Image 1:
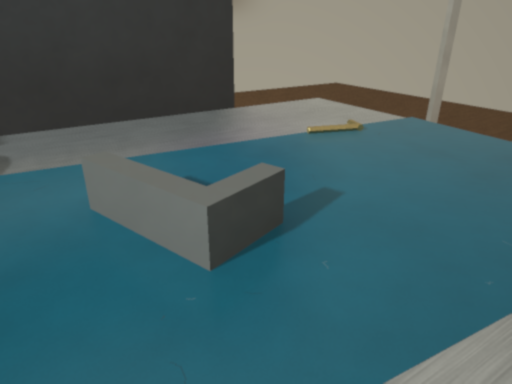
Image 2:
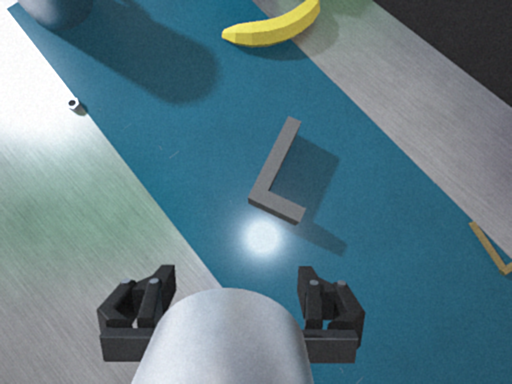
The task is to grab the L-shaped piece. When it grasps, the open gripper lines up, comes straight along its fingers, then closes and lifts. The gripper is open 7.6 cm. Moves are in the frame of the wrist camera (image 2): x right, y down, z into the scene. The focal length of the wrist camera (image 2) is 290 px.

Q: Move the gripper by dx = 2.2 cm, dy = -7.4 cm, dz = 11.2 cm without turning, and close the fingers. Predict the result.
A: It's held firmly, and lifts cleanly.

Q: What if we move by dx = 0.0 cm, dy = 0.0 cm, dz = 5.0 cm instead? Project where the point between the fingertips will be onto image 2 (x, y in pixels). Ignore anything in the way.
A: (240, 259)

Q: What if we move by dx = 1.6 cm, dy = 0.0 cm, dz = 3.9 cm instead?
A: (261, 262)

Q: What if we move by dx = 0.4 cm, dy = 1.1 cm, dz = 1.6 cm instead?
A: (244, 287)

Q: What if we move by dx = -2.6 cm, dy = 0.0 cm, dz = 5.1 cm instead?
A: (208, 259)
